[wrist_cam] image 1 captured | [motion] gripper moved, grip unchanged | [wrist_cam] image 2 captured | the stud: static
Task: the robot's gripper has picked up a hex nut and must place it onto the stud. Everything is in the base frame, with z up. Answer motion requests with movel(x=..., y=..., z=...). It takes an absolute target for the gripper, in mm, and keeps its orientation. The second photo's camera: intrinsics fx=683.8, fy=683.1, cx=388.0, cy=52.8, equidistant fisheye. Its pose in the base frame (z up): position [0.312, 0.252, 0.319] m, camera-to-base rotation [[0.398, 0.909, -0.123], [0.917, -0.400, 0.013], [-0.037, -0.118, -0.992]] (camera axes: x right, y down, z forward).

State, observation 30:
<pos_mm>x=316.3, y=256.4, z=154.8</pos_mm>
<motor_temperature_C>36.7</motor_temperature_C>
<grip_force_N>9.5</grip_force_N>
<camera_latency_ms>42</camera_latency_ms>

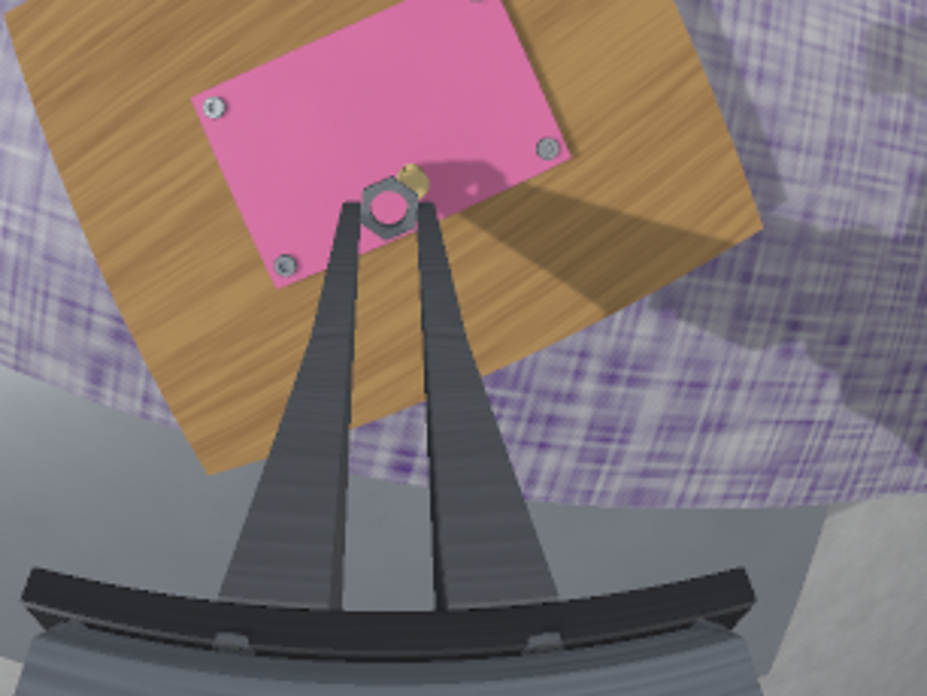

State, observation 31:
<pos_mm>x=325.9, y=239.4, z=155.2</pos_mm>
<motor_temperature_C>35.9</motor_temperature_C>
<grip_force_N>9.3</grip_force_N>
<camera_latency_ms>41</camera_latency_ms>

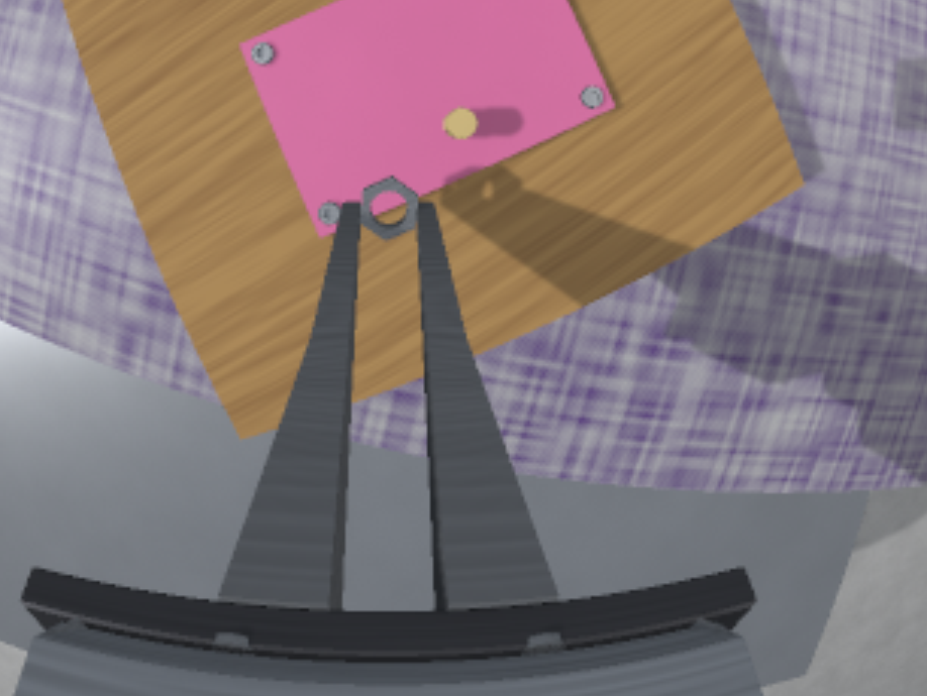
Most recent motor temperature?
35.9 C
